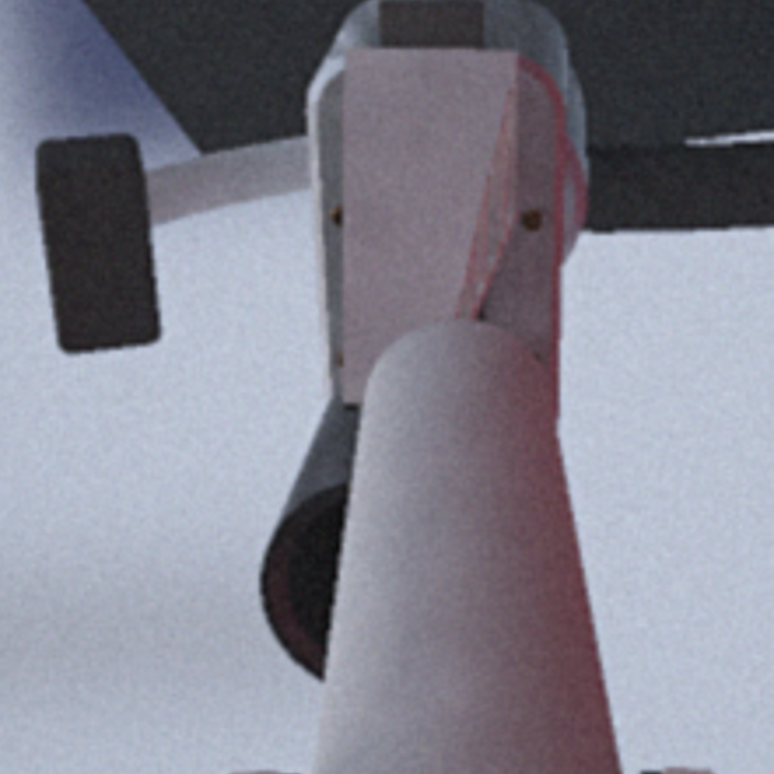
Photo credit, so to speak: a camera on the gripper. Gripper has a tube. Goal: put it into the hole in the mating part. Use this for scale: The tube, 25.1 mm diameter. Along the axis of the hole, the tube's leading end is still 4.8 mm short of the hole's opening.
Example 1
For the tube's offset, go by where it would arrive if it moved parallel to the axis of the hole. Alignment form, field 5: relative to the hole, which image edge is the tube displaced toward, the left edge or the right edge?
Right edge
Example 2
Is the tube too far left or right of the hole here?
right
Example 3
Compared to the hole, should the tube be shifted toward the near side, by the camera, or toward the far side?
Toward the far side, 32 mm.
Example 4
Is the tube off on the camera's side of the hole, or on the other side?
the camera's side
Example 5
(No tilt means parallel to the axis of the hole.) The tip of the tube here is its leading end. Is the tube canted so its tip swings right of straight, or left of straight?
Left
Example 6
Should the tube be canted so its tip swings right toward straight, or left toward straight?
Right
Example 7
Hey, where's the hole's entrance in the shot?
[382, 591]
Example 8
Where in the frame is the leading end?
[458, 405]
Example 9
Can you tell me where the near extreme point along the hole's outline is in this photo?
[402, 502]
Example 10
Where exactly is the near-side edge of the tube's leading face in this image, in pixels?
[475, 327]
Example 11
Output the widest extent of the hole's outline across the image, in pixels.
199 px
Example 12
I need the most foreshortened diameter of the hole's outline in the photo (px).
176 px
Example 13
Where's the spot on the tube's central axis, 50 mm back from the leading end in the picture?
[462, 592]
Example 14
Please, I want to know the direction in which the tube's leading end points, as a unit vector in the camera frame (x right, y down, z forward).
[-0.05, -0.29, 0.95]
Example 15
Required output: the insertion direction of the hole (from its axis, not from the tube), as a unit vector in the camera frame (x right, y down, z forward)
[0.03, -0.28, 0.96]
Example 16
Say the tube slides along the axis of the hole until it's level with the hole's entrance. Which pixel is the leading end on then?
[460, 392]
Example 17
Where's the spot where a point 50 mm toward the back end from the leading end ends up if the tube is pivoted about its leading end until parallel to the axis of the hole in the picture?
[422, 589]
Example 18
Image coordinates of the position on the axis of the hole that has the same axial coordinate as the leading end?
[378, 608]
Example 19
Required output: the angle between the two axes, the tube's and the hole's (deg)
5 degrees
